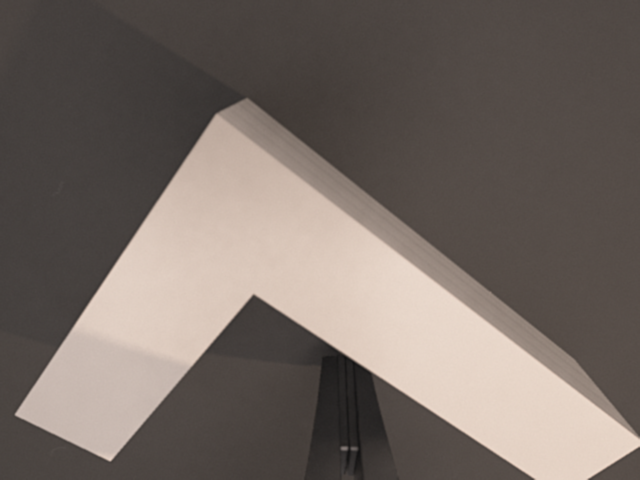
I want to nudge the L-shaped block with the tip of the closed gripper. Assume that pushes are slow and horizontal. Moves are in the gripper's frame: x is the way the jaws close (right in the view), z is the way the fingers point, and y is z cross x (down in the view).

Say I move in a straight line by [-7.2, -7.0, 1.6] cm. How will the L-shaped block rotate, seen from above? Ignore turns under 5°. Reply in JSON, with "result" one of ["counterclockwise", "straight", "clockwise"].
{"result": "clockwise"}
